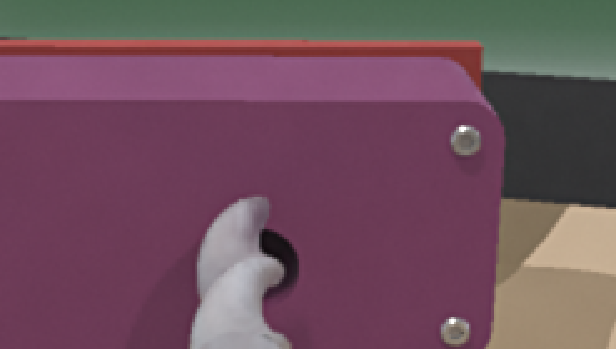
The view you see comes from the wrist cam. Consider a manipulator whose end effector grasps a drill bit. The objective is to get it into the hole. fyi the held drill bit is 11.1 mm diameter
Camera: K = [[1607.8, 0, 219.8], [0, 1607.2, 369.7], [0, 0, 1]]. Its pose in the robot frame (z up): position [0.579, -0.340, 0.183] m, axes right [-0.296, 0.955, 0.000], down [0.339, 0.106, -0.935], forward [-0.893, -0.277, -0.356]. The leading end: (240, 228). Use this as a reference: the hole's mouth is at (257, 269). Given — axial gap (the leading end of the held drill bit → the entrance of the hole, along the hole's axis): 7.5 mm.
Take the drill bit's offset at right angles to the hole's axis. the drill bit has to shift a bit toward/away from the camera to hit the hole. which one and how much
away, 8.2 mm
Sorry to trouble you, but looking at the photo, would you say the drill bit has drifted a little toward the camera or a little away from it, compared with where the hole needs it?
toward
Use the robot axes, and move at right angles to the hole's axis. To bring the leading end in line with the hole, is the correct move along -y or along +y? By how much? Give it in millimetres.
+y, 2.3 mm
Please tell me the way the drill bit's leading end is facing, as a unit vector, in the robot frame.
[-0.96, -0.28, 0.00]
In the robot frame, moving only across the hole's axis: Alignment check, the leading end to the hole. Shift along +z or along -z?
-z
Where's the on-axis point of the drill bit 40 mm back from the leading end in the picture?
(240, 323)
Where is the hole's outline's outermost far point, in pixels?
(257, 309)
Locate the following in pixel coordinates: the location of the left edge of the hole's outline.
(214, 269)
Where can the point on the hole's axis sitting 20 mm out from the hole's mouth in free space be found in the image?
(258, 313)
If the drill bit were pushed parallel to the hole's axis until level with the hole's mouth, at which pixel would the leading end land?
(240, 214)
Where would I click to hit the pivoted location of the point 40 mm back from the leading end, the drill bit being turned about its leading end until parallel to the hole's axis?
(240, 323)
